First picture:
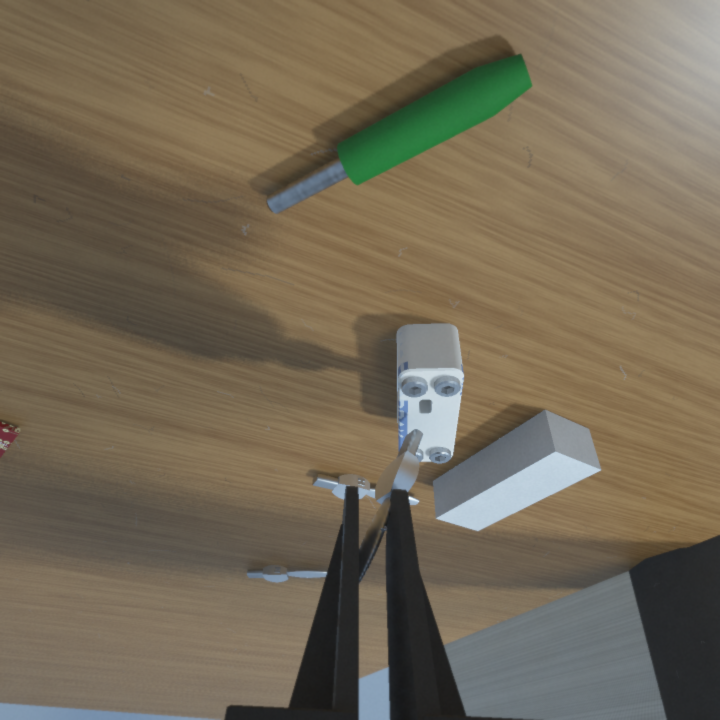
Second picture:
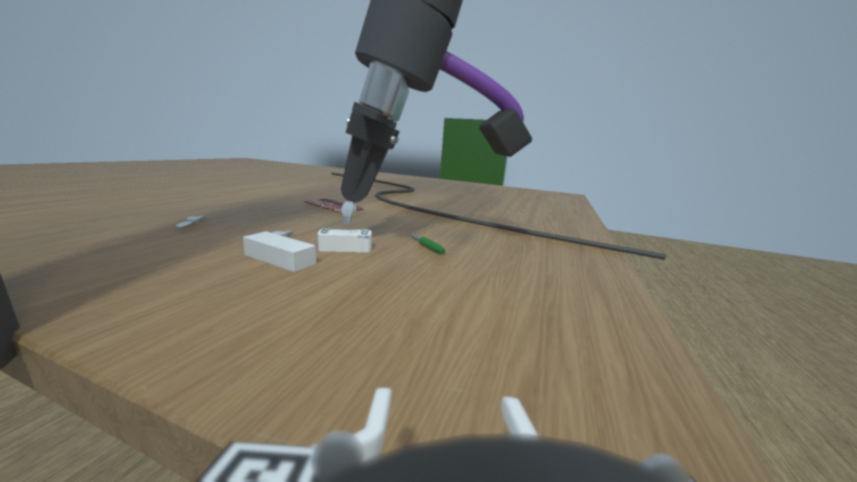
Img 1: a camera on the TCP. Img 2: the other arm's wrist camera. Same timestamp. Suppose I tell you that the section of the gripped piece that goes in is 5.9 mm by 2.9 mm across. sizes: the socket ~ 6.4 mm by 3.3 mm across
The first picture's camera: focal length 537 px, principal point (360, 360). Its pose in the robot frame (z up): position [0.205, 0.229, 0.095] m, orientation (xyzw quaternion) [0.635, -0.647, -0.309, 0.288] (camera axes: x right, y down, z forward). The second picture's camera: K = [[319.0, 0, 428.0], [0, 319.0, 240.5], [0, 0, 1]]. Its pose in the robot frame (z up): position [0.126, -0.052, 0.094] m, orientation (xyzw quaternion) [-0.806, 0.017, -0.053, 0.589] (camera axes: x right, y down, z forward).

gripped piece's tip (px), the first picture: (414, 435)
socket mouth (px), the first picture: (425, 406)
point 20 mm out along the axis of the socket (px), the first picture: (430, 476)
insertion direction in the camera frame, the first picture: [0.02, -0.76, 0.64]
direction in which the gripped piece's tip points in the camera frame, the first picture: [0.37, -0.65, 0.66]
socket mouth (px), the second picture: (353, 231)
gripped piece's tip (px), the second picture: (346, 225)
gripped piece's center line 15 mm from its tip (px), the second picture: (349, 208)
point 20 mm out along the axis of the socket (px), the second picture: (353, 209)
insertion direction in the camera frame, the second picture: [-0.07, 0.95, 0.30]
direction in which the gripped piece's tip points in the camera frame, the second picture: [-0.13, 0.99, -0.06]
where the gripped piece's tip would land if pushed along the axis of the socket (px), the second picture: (346, 230)
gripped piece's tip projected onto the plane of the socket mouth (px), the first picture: (413, 420)
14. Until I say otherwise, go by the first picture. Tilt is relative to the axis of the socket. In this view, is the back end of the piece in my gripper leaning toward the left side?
Yes
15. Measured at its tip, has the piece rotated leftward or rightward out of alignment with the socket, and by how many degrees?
Rightward, 20°
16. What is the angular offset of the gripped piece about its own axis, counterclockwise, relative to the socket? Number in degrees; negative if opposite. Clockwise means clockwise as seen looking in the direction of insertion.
-31
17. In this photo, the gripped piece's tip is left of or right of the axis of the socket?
left
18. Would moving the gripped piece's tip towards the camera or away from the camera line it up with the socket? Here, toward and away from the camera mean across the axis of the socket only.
towards
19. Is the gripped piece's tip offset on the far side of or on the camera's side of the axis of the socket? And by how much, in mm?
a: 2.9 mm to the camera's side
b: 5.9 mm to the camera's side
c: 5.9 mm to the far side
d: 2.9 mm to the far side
c
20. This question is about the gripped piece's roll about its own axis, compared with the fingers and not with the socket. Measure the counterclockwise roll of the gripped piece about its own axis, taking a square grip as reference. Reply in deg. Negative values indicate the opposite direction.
-24
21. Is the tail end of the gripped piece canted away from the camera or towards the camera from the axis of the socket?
towards
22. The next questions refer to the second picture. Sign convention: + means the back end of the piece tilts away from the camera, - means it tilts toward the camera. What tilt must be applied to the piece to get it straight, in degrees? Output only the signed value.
-20
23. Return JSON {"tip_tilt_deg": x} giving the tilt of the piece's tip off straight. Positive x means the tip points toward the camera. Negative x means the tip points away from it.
{"tip_tilt_deg": 20}
